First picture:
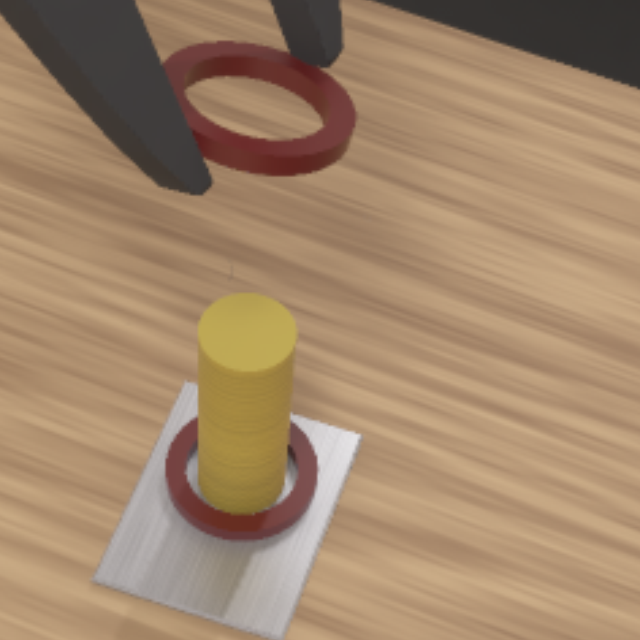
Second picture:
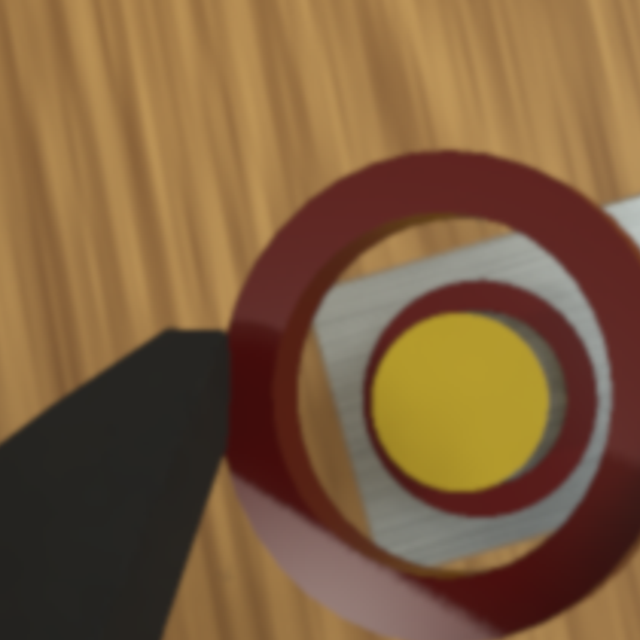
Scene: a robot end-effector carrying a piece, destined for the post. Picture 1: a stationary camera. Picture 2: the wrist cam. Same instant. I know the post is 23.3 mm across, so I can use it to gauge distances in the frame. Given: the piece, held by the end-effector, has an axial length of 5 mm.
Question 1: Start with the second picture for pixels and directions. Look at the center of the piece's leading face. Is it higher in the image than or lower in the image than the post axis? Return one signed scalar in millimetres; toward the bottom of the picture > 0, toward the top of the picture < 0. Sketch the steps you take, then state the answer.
Leading end at [455, 392], post at [459, 401]
Gap along the axis ≈ 73.5 mm
Pushed straight on, it lands at [489, 389]
Its miss has a component of 12.7 px toward the top of the picture
Scale that way ≈ 7.65 px/mm
Offset = 12.7 / 7.65 = 1.7 mm
Final answer: -1.7

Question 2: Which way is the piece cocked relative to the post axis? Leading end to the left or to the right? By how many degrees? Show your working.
Leading end at [455, 392]
10 mm back along its center line: [412, 392]
If it were straight, that would be at [447, 392]
The difference has a component of 36.0 px to the left
At about 12.75 px/mm, that's 36.0 / 12.75 = 2.8 mm
Its rear end leans asin(2.8 / 10) = 16° that way, so its leading end points to the right
Final answer: Right, 16°

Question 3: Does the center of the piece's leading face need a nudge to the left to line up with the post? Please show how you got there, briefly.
Leading end at [455, 392], post at [459, 401]
Gap along the axis ≈ 73.5 mm
Pushed straight on, it lands at [489, 389]
Its miss has a component of 29.3 px to the right
Scale that way ≈ 7.57 px/mm
Offset = 29.3 / 7.57 = 3.9 mm
Final answer: Yes
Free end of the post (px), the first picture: [247, 331]
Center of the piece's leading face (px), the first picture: [252, 117]
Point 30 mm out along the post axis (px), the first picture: [251, 246]
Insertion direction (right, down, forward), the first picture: [-0.05, 0.52, 0.85]
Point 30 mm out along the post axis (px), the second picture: [444, 404]
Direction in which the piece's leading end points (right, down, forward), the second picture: [0.36, 0.13, 0.93]
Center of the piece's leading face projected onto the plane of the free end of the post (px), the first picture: [243, 345]

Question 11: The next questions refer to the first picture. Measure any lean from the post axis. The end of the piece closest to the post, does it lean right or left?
It leans left.

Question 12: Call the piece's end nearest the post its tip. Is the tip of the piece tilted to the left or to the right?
The tip is tilted to the left.
